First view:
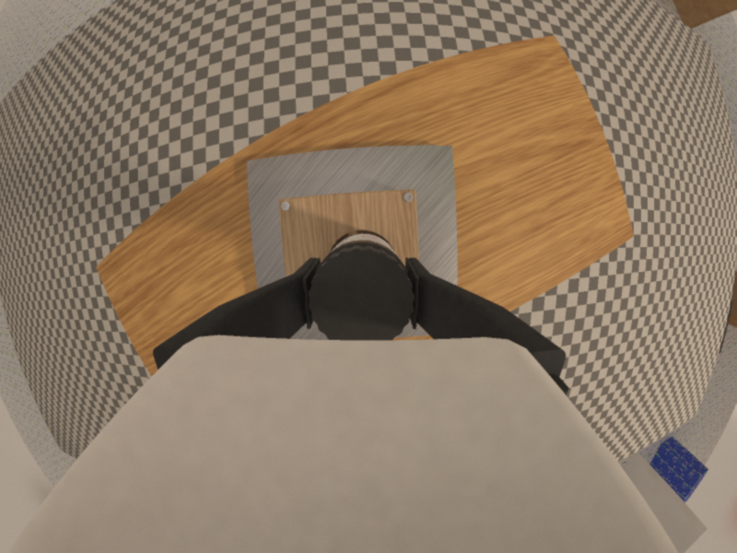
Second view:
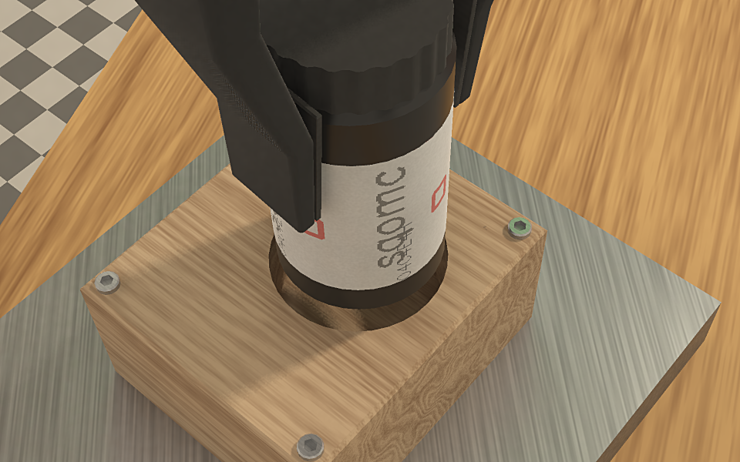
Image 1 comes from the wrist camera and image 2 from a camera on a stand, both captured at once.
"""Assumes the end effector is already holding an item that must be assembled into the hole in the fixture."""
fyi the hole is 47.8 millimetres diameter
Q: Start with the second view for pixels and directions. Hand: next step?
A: It's lined up and straight, so push it straight in.
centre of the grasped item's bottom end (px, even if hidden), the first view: (363, 266)
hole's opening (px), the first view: (362, 265)
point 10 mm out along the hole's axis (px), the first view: (361, 267)
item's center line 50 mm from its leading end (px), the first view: (362, 282)
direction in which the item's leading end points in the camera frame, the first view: [0.00, -0.20, 0.98]
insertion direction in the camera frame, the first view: [0.00, -0.20, 0.98]
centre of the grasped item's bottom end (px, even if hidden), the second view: (360, 242)
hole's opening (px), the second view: (358, 254)
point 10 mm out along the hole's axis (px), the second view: (357, 232)
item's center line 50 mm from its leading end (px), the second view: (354, 113)
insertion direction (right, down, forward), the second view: [0.02, 0.59, 0.81]
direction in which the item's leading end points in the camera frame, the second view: [0.02, 0.59, 0.80]
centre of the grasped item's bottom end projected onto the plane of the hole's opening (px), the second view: (361, 251)
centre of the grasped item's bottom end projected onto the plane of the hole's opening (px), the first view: (363, 264)

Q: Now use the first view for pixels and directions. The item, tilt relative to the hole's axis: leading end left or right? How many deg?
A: left, 0.3°

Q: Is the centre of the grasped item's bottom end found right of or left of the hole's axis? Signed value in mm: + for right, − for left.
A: 1.2

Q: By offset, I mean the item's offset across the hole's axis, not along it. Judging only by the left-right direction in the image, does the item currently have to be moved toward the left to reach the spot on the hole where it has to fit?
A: Yes
